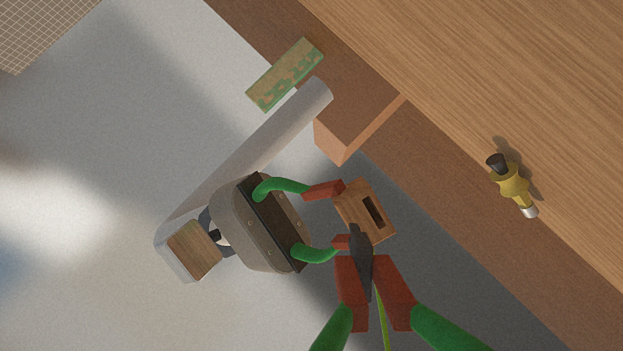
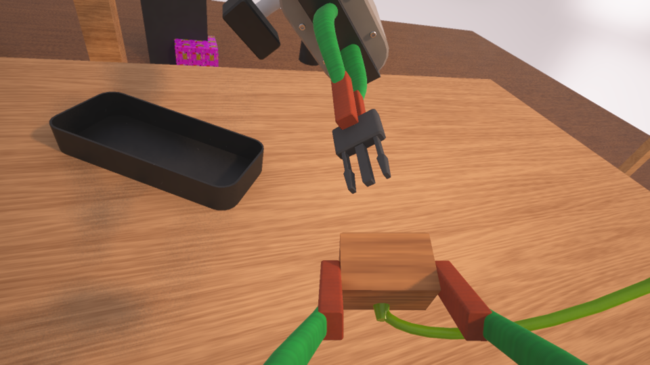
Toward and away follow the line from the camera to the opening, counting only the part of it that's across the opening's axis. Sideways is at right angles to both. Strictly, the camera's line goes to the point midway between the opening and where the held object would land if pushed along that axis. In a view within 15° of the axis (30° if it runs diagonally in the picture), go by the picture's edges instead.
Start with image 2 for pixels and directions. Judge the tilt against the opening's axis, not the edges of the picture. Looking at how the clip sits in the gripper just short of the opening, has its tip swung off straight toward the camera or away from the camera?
Its tip has swung 2° away from the camera.
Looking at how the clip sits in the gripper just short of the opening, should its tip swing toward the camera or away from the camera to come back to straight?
Its tip should swing 2° toward the camera.
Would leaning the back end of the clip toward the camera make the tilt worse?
Yes
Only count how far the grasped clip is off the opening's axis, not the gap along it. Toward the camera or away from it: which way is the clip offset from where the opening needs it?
Toward
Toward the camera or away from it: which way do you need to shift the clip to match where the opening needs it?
Away
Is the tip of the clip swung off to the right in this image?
Yes.
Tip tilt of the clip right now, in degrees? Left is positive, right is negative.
-6°
